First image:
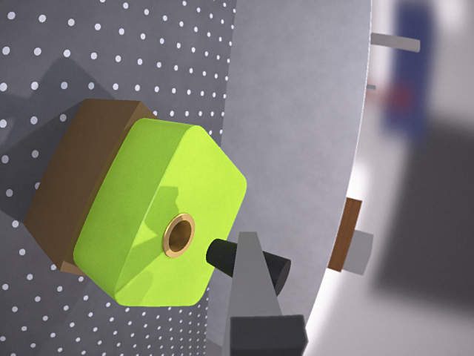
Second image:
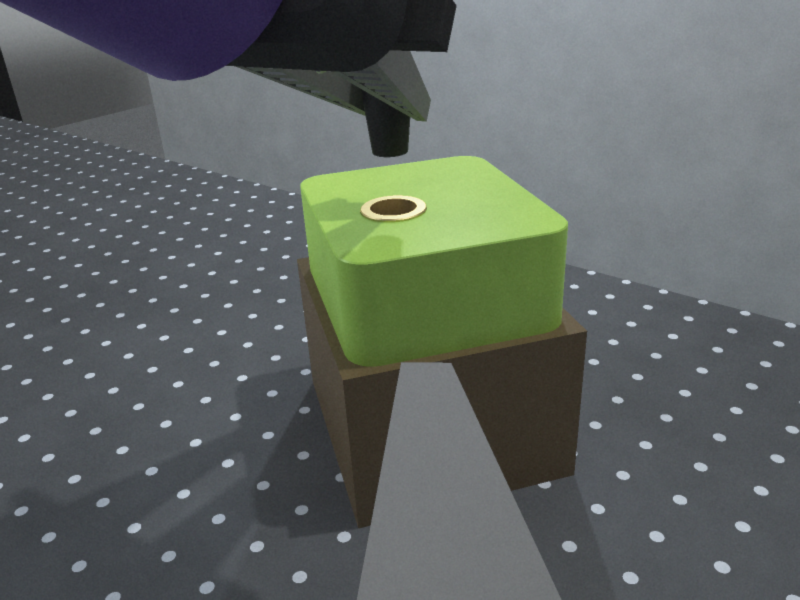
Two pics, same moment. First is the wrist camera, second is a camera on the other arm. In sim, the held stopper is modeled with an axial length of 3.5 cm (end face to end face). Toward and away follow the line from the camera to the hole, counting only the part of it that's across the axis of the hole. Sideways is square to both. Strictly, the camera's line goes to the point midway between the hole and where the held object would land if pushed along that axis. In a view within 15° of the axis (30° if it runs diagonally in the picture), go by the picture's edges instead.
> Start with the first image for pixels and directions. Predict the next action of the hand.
It's lined up and straight, so guide it straight in.
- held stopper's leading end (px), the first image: [213, 250]
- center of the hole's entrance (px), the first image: [180, 236]
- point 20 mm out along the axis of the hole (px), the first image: [212, 250]
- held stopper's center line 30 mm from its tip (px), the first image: [271, 274]
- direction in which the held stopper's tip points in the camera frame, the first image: [-0.86, -0.23, 0.47]
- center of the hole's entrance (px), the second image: [393, 206]
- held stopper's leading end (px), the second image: [390, 151]
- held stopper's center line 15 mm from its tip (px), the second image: [387, 109]
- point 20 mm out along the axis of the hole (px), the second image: [390, 154]
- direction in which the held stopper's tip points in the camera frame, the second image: [0.05, 0.88, 0.48]
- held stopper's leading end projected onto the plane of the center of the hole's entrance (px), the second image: [393, 206]
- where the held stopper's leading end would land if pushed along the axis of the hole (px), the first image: [180, 235]

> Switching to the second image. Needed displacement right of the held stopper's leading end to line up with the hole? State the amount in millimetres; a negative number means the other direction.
0
